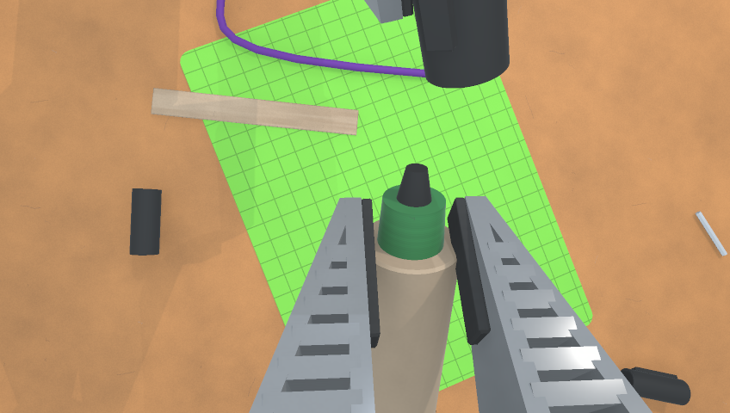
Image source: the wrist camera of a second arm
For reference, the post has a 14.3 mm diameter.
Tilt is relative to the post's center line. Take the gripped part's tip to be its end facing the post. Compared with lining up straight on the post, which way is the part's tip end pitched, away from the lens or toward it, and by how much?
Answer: Away from the lens, 11°
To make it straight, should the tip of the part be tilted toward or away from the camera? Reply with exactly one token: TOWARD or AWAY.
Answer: TOWARD
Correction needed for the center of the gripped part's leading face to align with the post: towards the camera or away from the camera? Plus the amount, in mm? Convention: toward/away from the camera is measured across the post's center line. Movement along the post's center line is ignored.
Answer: 17 mm towards
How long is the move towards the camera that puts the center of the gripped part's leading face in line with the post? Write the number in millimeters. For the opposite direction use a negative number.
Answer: 17
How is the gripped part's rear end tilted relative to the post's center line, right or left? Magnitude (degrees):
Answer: 13° left
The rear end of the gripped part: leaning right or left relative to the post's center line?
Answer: Left
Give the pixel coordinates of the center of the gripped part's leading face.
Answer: [466, 69]
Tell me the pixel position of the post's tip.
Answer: [416, 167]
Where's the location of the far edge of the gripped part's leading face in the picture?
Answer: [465, 53]
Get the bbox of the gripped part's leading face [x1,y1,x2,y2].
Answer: [425, 52, 509, 89]
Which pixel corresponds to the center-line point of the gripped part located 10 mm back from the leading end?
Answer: [461, 21]
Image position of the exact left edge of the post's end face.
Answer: [405, 166]
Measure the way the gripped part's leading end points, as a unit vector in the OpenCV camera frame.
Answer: [0.24, 0.76, 0.60]
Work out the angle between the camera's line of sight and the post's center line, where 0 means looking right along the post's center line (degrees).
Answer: 65
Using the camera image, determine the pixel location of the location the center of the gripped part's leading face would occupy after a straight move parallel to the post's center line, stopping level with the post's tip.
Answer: [457, 139]
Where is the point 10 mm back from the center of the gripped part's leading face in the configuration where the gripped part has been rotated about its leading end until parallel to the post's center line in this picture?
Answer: [473, 18]
